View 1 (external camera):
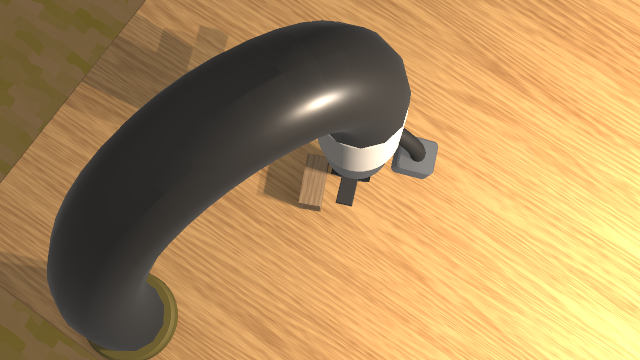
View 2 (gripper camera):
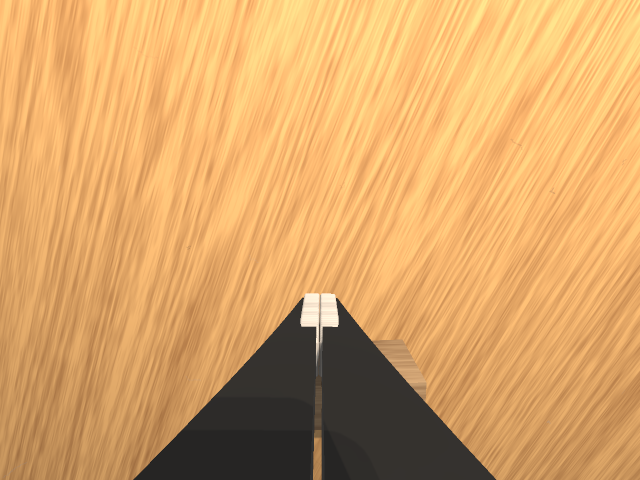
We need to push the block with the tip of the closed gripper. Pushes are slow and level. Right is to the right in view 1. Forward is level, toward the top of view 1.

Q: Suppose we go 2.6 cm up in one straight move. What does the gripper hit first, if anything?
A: Nothing
